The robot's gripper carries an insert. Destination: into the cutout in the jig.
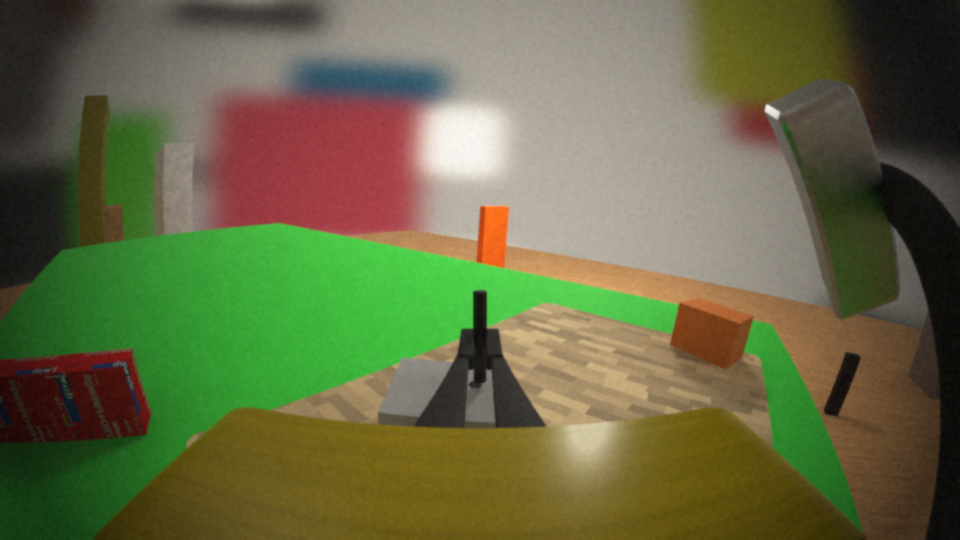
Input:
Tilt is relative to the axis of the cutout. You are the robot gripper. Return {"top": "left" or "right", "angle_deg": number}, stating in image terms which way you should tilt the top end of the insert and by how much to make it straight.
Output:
{"top": "right", "angle_deg": 4}
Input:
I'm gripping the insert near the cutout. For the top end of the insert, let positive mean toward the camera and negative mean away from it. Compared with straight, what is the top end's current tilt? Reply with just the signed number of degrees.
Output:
-3
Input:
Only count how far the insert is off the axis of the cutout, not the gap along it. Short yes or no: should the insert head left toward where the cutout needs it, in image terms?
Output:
Yes
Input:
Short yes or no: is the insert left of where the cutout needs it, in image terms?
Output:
No
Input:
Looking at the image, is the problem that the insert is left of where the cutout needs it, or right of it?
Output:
It's right of it.
